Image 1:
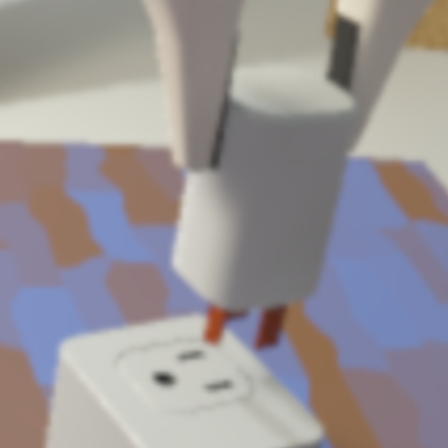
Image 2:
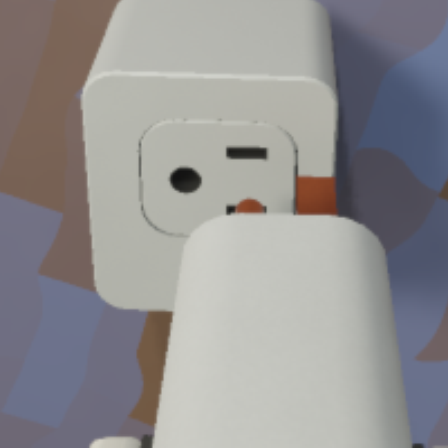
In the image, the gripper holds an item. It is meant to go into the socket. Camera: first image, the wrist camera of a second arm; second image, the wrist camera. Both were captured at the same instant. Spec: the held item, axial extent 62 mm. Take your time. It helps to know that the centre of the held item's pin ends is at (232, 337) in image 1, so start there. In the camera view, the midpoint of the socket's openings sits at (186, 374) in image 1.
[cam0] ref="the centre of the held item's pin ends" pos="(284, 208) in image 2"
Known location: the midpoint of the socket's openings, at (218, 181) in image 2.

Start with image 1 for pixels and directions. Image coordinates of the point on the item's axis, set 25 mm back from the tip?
(252, 243)
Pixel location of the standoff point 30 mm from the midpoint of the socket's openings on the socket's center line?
(208, 261)
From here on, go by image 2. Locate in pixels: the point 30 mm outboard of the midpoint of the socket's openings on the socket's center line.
(202, 313)
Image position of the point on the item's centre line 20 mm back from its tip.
(283, 299)
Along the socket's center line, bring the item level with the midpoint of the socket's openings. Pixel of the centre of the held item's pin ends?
(284, 179)
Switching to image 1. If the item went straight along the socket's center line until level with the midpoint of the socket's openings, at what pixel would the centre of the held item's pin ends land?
(226, 363)
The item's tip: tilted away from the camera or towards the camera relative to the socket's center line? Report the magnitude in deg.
0 degrees
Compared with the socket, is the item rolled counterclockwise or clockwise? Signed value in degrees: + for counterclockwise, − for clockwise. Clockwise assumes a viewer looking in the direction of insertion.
+1
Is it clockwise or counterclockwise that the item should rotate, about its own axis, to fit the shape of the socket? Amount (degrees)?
1 degree clockwise
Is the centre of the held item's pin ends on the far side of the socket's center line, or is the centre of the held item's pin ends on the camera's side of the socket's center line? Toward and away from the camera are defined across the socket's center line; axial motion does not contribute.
Far side
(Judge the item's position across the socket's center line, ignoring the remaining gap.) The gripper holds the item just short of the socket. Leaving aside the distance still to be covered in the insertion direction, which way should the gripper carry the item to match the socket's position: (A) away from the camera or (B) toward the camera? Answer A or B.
B
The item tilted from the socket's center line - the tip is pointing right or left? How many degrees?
0 degrees
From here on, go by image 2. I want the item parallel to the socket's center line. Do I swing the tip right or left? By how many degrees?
0 degrees
